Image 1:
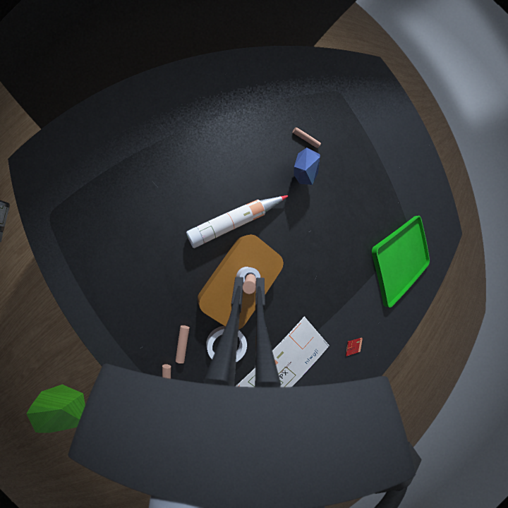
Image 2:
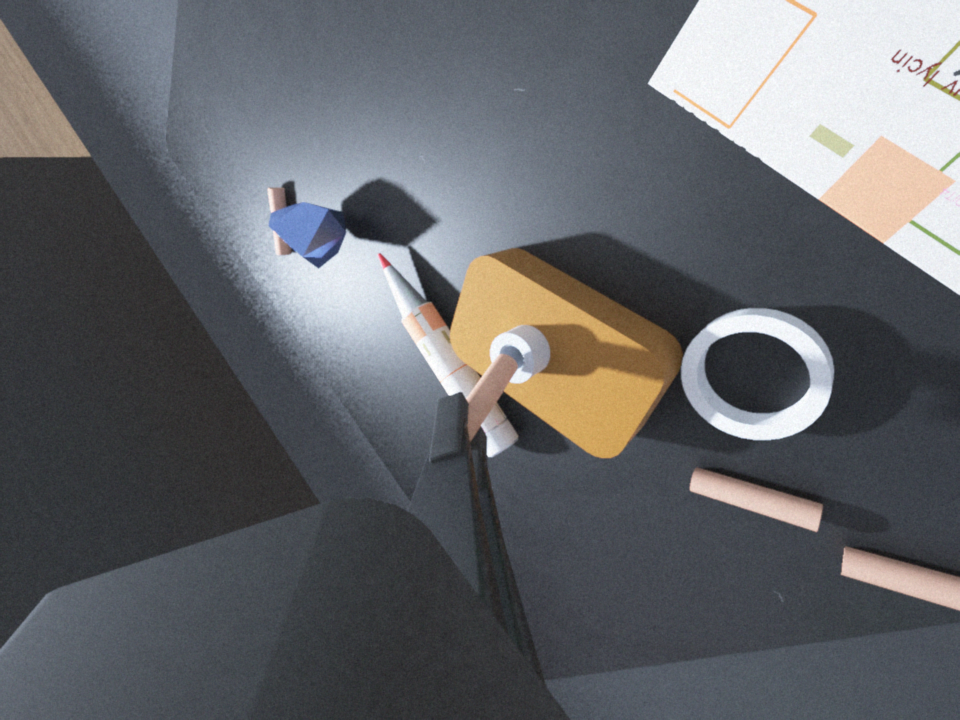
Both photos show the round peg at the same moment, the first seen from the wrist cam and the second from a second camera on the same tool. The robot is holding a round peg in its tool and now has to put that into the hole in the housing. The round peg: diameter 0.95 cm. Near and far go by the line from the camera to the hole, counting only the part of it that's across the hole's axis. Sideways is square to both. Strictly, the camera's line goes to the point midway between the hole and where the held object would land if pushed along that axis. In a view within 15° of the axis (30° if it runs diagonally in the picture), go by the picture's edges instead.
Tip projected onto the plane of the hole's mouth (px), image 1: [249, 278]

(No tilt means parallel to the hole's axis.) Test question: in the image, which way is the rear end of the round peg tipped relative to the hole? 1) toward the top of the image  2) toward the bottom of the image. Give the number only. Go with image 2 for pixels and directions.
2
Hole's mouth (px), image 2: [511, 358]
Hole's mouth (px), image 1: [250, 278]
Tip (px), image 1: [250, 279]
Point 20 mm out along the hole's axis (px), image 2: [480, 376]
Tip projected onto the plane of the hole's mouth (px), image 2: [512, 360]
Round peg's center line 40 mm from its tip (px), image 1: [249, 287]
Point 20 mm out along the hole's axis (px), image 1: [257, 280]
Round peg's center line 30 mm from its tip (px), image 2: [469, 418]
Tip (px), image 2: [506, 363]
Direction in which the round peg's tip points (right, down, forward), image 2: [0.46, -0.62, 0.63]

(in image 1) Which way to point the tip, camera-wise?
Toward the camera.

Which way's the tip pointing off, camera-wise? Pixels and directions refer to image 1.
Away from the camera.
